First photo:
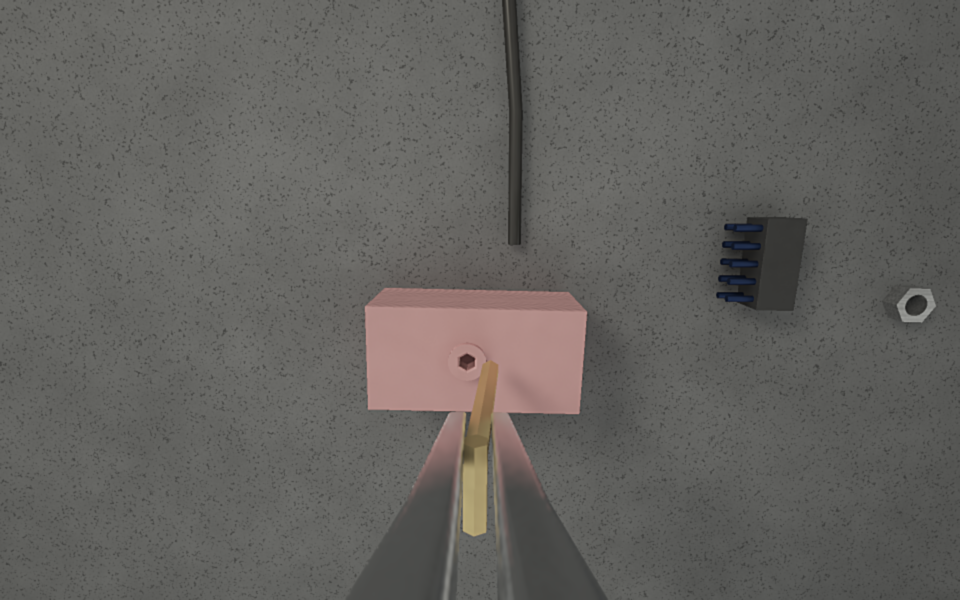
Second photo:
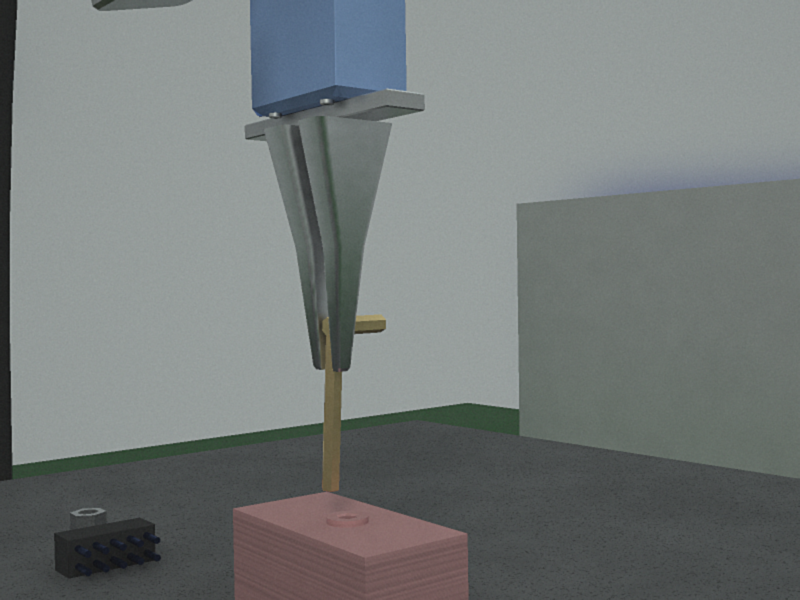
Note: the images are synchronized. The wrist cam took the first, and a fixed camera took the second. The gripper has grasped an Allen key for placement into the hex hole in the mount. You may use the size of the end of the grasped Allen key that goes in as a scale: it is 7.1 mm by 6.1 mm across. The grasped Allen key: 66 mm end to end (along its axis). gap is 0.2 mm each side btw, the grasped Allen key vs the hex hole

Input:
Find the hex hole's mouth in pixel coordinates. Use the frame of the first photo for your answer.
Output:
(467, 362)
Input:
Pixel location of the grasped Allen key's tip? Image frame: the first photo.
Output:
(490, 368)
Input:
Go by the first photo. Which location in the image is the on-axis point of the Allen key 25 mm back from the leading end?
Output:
(485, 394)
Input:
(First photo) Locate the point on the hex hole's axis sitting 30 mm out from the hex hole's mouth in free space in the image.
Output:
(464, 393)
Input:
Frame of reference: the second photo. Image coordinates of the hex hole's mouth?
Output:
(347, 516)
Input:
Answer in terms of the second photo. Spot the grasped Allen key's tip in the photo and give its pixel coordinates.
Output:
(330, 489)
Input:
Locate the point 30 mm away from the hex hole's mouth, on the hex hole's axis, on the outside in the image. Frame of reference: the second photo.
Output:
(346, 435)
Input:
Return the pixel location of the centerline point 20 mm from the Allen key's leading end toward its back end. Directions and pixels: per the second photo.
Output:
(331, 437)
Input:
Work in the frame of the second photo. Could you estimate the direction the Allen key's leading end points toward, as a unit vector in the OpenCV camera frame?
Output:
[-0.03, 1.00, 0.09]
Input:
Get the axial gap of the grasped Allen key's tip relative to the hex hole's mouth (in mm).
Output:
8.4
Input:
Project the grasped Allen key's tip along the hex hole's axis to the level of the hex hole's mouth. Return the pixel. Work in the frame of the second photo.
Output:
(330, 511)
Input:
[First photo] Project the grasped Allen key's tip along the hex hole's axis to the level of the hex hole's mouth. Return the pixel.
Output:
(490, 360)
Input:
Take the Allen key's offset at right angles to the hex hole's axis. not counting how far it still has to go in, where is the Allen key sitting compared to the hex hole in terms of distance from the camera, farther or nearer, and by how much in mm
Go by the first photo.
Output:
nearer, 1.0 mm
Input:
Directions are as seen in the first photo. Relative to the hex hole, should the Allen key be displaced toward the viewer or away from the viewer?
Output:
Away from the viewer
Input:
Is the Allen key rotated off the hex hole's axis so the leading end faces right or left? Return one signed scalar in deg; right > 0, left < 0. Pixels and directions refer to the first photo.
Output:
5
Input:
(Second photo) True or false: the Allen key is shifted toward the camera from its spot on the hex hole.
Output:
False
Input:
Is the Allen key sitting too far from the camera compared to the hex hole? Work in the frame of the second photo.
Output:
Yes
